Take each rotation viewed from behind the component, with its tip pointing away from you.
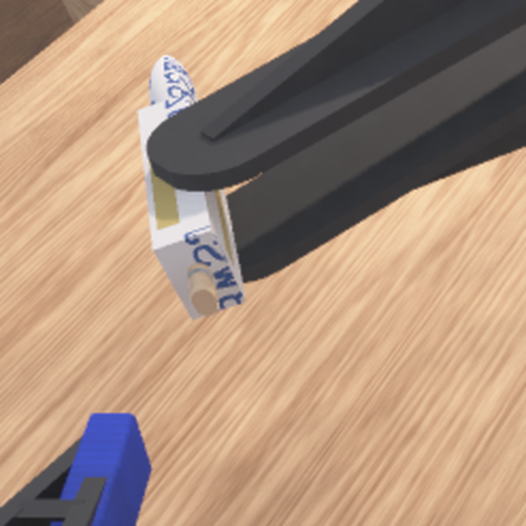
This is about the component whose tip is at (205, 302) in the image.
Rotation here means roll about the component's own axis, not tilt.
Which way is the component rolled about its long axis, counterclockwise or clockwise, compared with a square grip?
Clockwise
